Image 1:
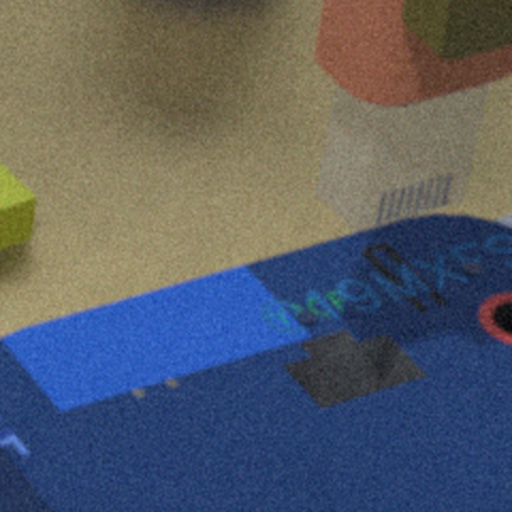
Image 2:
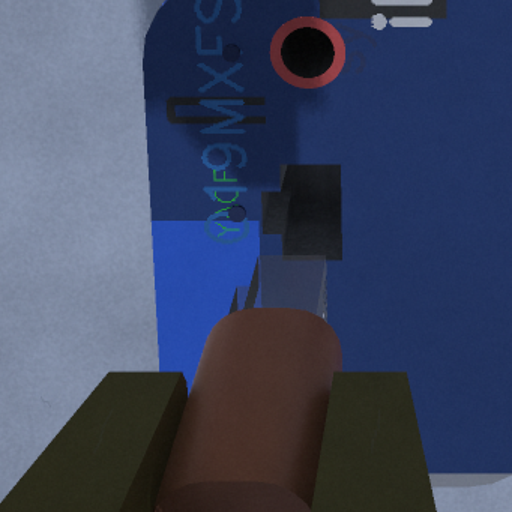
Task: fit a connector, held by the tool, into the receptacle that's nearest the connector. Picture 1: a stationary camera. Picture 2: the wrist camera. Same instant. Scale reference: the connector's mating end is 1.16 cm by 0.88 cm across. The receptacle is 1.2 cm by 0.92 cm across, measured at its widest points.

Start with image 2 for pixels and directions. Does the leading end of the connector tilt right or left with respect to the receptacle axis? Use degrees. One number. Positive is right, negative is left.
0
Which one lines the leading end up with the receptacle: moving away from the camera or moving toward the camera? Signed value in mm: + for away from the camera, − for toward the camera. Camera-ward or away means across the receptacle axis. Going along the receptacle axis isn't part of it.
-0.1
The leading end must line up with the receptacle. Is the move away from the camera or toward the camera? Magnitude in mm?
toward, 0.1 mm
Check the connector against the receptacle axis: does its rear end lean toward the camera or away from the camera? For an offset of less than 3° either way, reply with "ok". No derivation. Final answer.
ok
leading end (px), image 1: (389, 199)
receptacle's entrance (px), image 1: (354, 370)
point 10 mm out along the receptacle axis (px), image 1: (371, 288)
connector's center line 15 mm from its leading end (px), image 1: (417, 60)
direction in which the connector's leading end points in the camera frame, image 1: [0.00, 0.73, 0.68]
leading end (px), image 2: (293, 307)
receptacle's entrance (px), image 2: (311, 213)
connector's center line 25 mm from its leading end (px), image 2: (260, 473)
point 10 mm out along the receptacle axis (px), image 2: (303, 255)
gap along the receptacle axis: 20.4 mm
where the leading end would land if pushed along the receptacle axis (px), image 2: (311, 213)
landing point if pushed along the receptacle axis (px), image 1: (354, 371)
